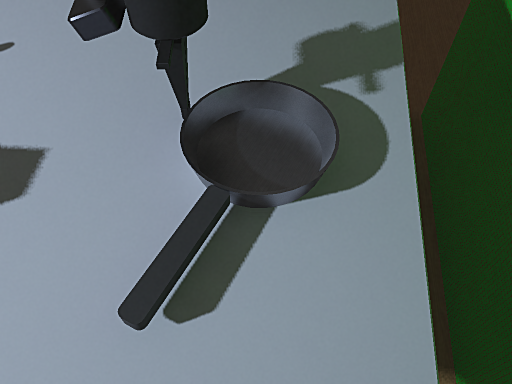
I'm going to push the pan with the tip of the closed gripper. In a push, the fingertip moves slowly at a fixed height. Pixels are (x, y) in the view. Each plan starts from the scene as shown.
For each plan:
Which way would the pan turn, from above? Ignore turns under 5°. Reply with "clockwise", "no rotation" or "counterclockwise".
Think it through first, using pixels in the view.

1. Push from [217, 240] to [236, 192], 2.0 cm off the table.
Center of mass: [254, 153]
Looking along the push, its line passes 0.1 cm left of the center of mass.
That leaves almost no lever to turn it.
Answer: no rotation

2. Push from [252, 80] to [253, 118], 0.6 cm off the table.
Center of mass: [254, 153]
Looking along the push, its line passes 0.1 cm right of the center of mass.
That leaves almost no lever to turn it.
Answer: no rotation

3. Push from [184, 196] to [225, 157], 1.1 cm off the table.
Center of mass: [254, 153]
Looking along the push, its line passes 2.0 cm left of the center of mass.
Pushing on the left turns it clockwise.
Answer: clockwise
